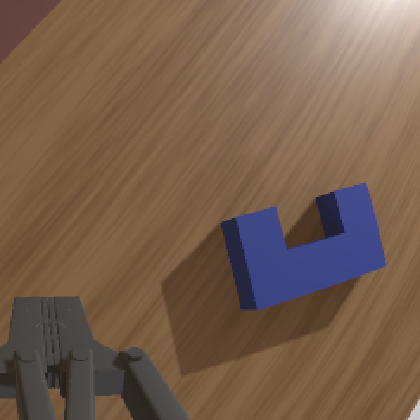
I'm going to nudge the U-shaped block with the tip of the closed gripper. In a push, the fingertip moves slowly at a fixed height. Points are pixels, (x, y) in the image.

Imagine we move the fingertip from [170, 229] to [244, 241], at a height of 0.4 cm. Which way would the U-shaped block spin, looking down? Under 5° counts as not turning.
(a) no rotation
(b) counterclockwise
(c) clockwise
a
